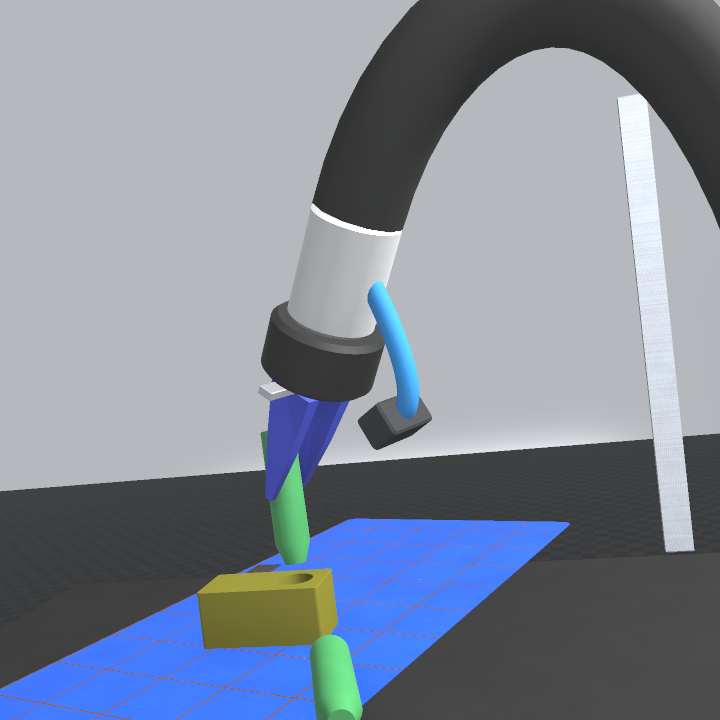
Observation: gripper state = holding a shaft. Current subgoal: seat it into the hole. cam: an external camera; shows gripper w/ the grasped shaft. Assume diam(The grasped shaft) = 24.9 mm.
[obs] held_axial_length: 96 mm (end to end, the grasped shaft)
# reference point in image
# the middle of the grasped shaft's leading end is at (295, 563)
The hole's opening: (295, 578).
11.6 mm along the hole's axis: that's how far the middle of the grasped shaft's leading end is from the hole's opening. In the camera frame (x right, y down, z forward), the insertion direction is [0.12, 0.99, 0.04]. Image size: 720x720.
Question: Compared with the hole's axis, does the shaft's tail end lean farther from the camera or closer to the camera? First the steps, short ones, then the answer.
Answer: If it were straight, the shaft would be seen about 75° from end-on
It's seen about 86° from end-on
Its tail end leans 86 - 75 = 11° farther from the camera, so its tip points closer to the camera
=> Farther
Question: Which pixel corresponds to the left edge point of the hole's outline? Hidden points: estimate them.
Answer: (278, 581)
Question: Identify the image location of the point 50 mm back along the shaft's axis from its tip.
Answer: (286, 492)
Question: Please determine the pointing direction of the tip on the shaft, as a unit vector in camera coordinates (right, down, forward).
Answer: [0.15, 0.98, -0.15]
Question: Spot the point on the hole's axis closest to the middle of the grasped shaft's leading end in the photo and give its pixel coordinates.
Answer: (293, 562)
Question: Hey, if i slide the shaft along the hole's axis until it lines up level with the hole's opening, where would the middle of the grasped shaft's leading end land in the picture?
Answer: (297, 579)
